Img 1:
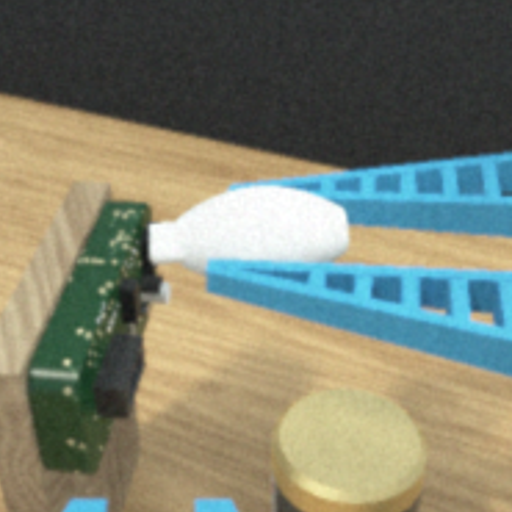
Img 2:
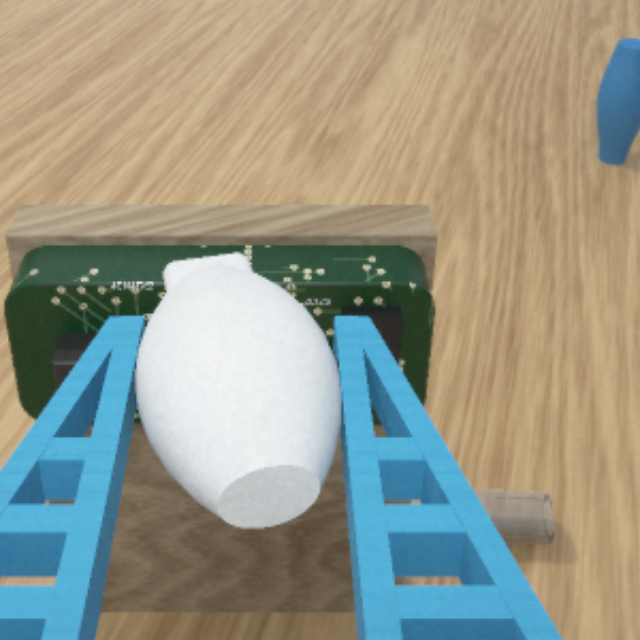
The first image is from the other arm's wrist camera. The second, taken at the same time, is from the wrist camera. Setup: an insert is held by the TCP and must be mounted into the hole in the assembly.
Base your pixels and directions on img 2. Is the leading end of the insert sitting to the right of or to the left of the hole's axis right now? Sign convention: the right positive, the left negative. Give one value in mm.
11.9
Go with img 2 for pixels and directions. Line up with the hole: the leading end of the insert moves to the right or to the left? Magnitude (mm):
11.9 mm left
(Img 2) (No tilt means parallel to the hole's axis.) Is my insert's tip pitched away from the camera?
Yes.
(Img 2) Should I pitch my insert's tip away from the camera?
No.
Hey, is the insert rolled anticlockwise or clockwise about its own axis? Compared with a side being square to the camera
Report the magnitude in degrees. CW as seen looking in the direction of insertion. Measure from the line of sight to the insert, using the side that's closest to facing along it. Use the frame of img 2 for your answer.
11° clockwise
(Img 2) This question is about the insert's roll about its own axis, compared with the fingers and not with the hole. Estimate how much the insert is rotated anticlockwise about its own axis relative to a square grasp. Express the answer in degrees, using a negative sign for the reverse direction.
0
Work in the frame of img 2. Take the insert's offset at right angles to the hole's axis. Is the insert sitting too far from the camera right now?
No
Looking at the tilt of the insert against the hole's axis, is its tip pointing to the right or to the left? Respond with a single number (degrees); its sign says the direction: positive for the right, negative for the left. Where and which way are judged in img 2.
-13
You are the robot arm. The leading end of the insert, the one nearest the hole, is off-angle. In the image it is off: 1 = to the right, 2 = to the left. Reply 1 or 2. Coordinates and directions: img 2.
2
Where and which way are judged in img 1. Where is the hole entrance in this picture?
(136, 376)
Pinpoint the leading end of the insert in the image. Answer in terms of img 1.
(151, 244)
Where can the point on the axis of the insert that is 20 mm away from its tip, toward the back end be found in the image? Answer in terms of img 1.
(238, 237)
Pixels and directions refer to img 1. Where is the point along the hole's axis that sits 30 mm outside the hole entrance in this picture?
(266, 388)
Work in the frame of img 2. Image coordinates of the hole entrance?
(110, 383)
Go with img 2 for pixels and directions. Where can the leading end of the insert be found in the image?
(206, 266)
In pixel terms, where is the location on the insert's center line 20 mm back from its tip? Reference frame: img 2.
(229, 353)
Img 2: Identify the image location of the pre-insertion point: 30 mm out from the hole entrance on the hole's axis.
(74, 539)
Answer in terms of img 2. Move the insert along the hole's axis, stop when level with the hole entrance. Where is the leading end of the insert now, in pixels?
(206, 260)
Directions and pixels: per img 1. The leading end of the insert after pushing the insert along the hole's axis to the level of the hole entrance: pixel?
(144, 243)
